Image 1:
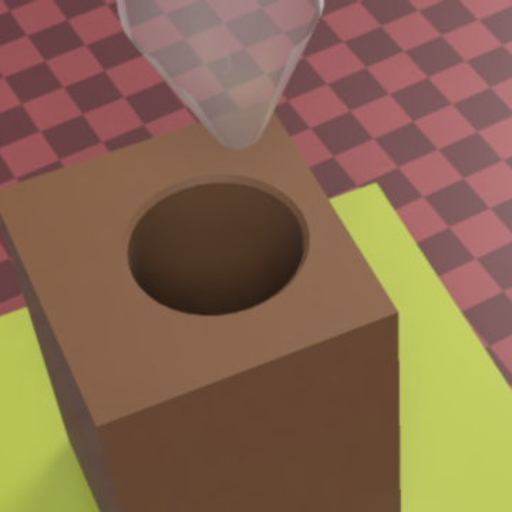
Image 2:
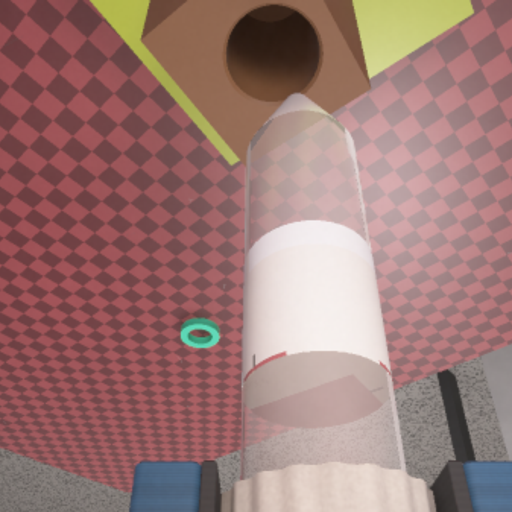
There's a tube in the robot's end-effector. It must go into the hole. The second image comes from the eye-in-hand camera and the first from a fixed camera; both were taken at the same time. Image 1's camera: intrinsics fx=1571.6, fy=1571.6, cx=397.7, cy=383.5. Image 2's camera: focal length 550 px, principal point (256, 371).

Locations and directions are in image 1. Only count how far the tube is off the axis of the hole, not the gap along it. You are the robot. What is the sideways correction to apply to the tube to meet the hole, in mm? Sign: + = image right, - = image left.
-5.8 mm

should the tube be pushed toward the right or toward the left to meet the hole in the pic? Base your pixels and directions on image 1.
toward the left

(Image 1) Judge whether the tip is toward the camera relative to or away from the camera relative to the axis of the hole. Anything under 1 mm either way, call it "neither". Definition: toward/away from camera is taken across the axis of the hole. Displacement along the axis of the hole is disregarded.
toward

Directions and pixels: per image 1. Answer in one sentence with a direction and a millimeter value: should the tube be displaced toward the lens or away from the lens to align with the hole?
It should be displaced 1.9 mm away from the lens.

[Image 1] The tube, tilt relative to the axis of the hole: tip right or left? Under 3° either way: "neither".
neither

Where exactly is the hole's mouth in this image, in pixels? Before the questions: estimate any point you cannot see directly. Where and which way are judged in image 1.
(215, 243)

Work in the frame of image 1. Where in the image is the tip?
(238, 132)

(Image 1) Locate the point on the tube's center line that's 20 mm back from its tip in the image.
(225, 27)

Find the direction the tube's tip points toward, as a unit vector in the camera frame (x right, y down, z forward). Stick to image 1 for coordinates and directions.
[0.01, 0.58, 0.81]

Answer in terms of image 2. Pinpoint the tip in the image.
(296, 105)

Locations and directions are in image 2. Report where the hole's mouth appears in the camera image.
(272, 58)

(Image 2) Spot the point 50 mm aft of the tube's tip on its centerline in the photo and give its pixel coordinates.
(305, 232)

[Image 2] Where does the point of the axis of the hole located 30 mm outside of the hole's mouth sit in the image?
(274, 115)

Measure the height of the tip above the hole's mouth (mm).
25.4 mm

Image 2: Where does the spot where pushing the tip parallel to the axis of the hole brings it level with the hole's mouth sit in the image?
(293, 58)

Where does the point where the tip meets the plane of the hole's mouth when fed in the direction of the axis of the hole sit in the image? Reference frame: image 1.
(252, 247)

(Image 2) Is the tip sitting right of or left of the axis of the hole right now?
right
